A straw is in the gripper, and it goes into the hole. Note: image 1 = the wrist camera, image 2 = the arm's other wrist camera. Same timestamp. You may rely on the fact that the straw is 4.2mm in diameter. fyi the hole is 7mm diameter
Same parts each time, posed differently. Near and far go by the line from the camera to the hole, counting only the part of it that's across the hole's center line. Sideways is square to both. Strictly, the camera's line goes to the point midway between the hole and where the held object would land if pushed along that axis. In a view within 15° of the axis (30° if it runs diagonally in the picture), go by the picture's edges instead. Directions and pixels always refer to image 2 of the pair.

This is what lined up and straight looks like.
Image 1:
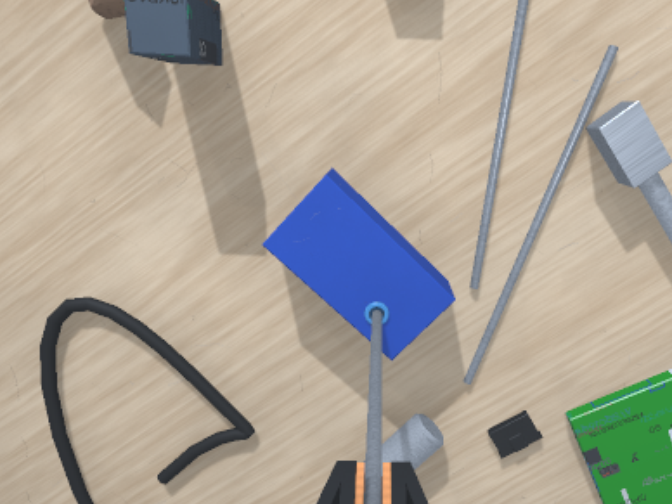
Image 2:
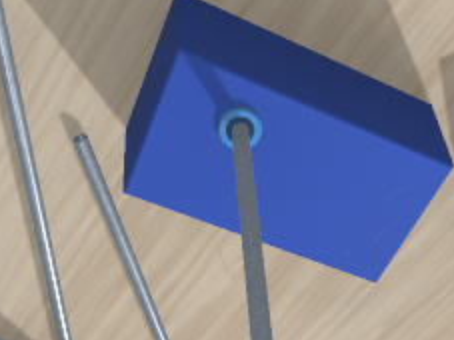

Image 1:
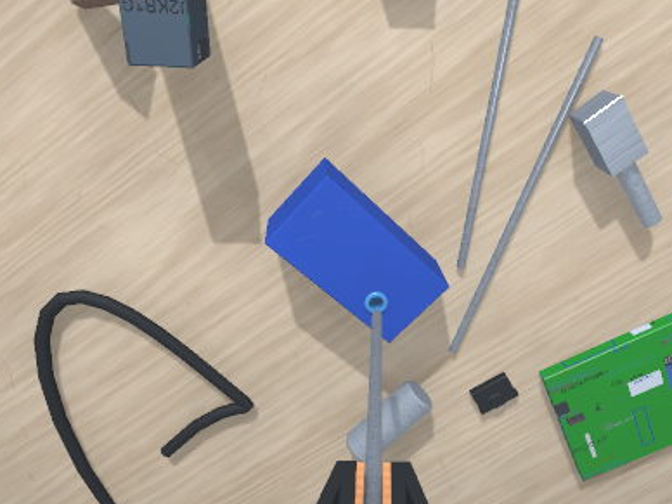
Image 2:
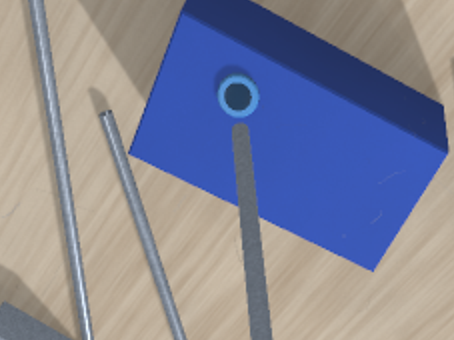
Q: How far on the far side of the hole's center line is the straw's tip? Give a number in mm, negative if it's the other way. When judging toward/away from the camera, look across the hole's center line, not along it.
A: 1.3
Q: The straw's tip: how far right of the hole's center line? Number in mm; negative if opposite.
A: 2.8

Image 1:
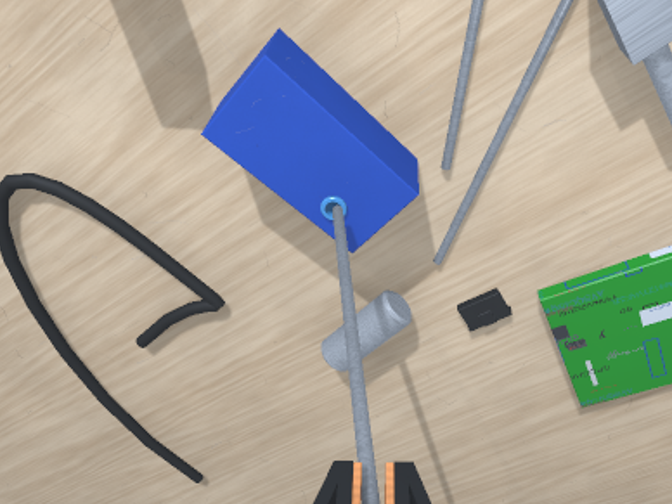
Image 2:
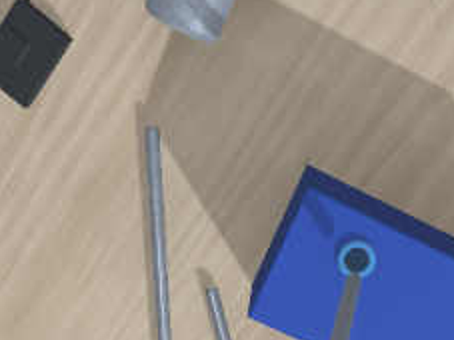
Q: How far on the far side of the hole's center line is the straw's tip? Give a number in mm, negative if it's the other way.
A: 3.4
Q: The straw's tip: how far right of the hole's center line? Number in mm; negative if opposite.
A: -1.9

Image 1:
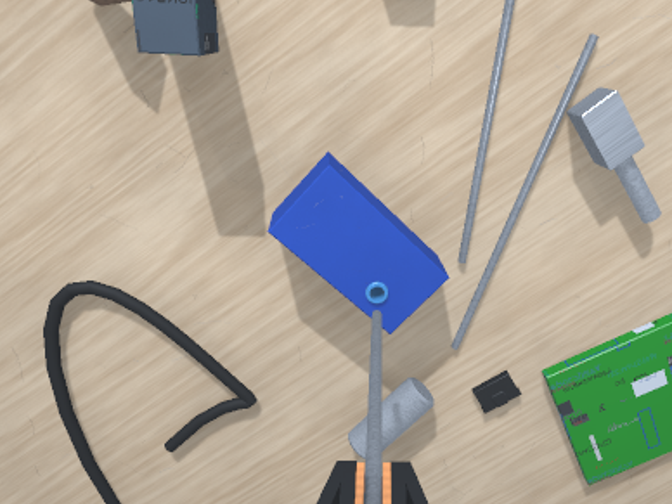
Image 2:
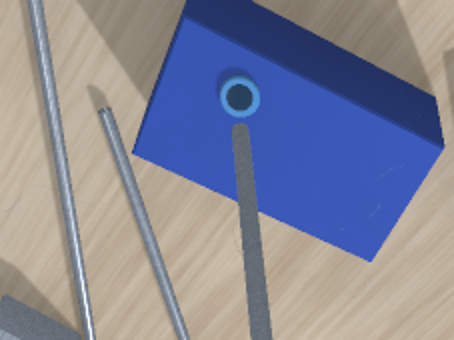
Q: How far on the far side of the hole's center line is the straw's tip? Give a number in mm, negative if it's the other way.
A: -1.6
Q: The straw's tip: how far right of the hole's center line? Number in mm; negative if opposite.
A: 1.4

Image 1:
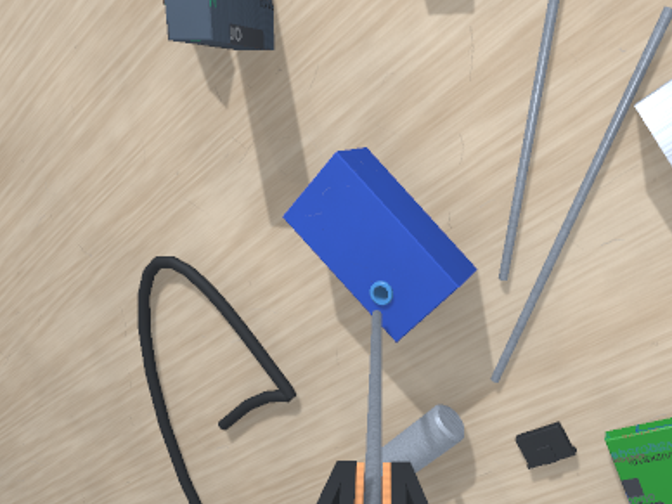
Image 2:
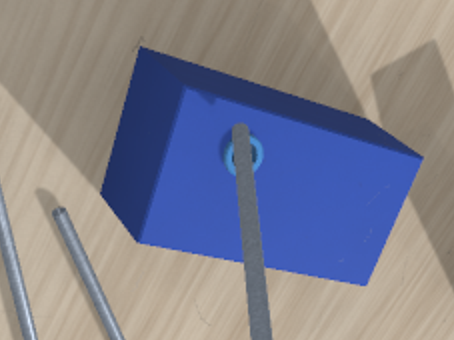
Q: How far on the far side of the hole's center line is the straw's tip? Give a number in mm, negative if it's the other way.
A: -7.5
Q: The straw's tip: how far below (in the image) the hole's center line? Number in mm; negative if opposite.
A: -3.8

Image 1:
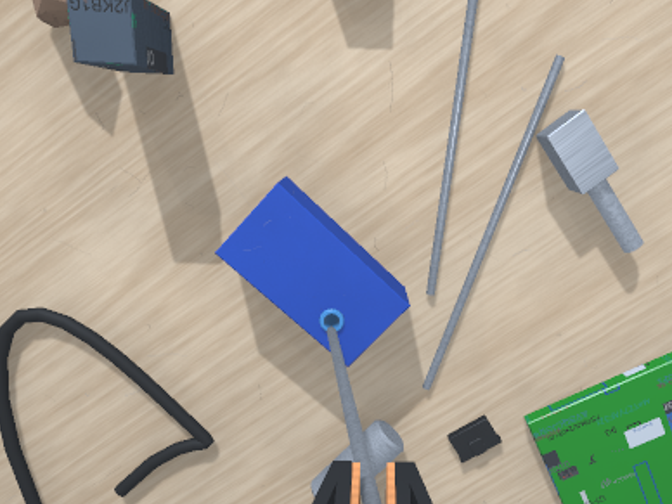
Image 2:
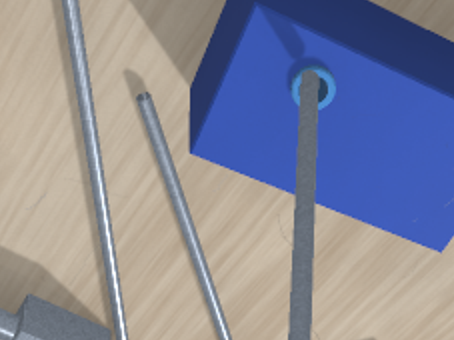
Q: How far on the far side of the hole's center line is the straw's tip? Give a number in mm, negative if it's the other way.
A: -3.9
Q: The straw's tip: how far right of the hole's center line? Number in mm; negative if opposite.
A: -0.5
